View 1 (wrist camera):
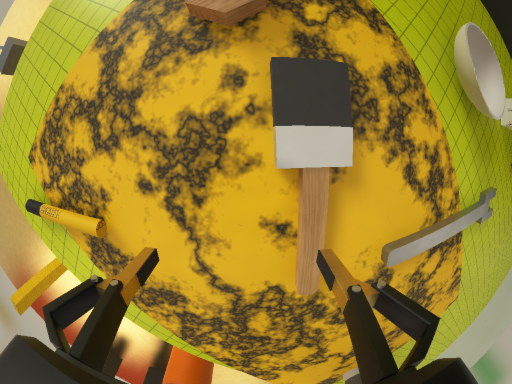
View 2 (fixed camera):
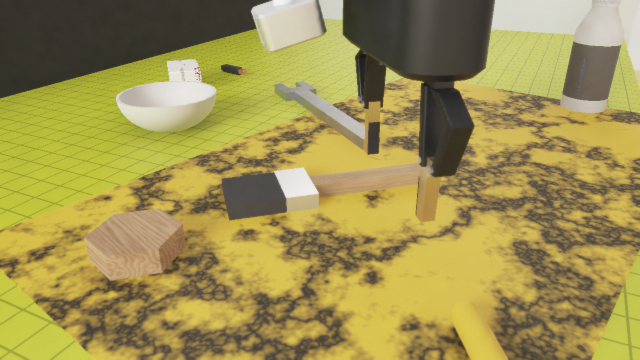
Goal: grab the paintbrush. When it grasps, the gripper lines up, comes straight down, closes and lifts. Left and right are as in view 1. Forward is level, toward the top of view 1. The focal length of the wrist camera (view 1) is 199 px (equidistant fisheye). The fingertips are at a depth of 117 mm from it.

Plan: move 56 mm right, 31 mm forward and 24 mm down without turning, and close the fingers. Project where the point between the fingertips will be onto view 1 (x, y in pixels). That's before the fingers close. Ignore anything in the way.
[317, 198]

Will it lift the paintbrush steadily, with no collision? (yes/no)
yes

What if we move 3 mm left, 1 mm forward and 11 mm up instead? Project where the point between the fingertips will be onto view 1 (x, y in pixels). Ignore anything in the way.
[228, 268]

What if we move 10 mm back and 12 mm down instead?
[237, 260]
